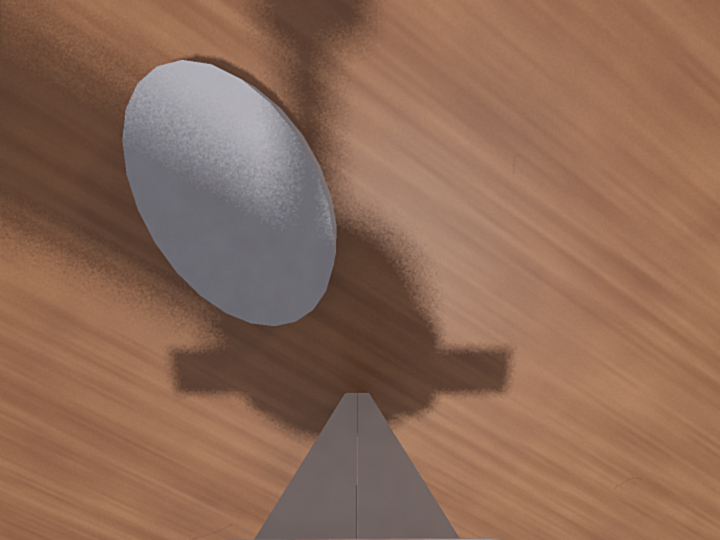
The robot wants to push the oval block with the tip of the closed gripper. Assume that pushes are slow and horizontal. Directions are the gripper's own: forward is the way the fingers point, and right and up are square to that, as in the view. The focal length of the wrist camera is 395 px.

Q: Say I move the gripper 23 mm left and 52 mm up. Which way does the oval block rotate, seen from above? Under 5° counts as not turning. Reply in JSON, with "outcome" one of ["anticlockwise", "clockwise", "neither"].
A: {"outcome": "neither"}

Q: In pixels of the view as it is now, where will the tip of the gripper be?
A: (291, 285)
